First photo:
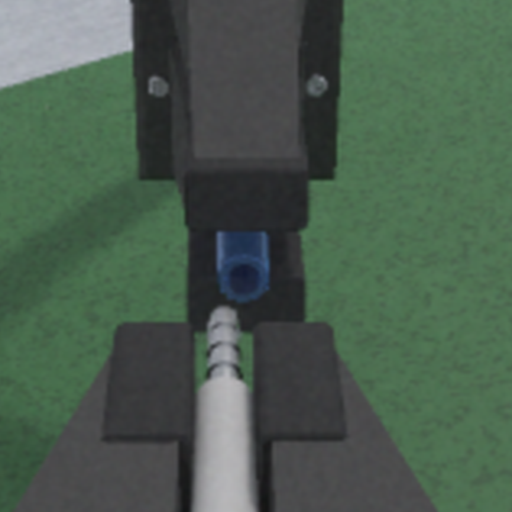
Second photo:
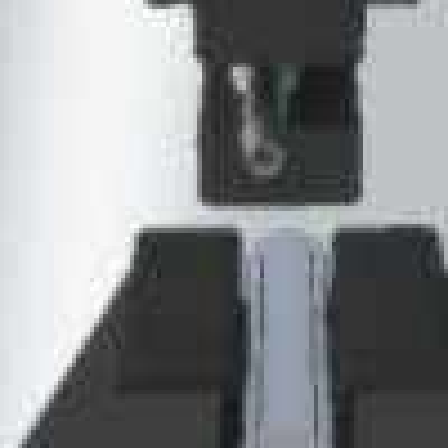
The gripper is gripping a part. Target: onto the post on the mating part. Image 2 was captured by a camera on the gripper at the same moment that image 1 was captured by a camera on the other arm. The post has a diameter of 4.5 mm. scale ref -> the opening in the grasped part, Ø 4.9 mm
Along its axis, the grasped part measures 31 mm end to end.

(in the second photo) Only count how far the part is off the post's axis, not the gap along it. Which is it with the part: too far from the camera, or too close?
Too far from the camera, 3 mm.
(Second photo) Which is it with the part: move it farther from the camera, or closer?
Move it closer to the camera, 3 mm.
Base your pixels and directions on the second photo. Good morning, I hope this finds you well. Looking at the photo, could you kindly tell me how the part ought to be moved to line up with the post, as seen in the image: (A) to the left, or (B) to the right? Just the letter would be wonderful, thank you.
A
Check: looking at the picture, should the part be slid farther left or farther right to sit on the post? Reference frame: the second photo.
Farther left
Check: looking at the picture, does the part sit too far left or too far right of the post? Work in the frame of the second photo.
Too far right
